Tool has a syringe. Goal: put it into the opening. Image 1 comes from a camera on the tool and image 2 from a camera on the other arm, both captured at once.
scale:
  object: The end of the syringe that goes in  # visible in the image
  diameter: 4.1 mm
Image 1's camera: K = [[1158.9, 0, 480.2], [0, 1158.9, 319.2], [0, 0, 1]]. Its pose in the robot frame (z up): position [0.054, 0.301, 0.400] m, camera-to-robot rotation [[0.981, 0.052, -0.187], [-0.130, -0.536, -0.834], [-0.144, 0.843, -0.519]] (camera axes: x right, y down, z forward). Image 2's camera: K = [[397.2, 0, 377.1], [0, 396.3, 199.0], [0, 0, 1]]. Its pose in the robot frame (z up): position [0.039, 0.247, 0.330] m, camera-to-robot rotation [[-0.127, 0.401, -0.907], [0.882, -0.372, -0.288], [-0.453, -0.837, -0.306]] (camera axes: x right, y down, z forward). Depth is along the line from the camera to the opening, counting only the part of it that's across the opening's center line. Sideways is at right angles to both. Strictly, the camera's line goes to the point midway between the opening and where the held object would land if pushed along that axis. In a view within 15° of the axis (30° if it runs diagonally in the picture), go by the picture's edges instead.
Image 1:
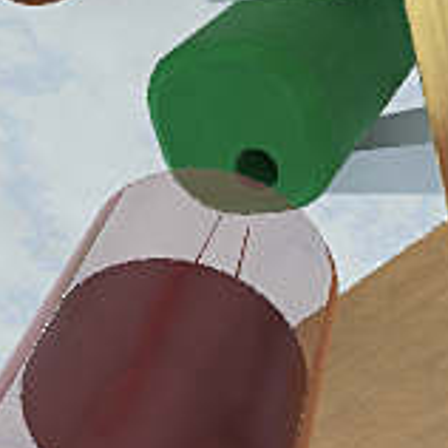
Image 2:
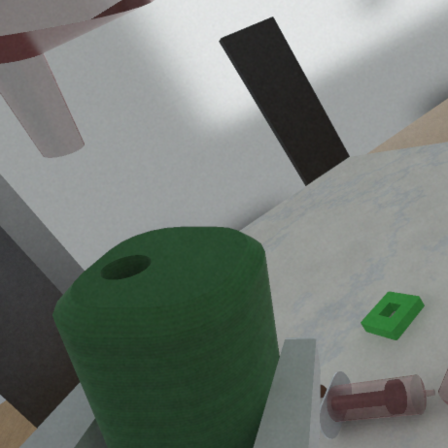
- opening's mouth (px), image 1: (256, 169)
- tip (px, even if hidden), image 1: (232, 227)
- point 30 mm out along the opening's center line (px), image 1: (137, 305)
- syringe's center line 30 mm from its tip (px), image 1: (163, 408)
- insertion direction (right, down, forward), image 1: [0.19, -0.51, 0.84]
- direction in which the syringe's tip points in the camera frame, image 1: [0.00, -0.53, 0.85]
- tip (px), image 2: (63, 149)
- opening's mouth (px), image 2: (126, 266)
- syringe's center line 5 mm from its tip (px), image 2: (34, 95)
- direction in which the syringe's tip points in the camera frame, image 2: [0.05, 0.82, 0.56]
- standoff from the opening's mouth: 14.6 mm
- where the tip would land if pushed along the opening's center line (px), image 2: (108, 282)
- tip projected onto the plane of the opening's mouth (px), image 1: (282, 167)

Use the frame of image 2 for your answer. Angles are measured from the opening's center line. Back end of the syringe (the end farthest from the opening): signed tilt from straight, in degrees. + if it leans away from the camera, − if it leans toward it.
-6.7°

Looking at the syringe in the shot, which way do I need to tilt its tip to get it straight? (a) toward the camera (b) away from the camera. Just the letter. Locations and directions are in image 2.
a

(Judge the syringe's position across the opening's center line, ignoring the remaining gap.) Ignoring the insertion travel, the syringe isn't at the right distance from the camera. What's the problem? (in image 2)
It's too close to the camera.

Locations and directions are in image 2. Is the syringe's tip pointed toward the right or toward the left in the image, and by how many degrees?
Toward the right, 8.8°

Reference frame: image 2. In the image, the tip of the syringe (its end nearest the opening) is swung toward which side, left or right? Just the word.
right
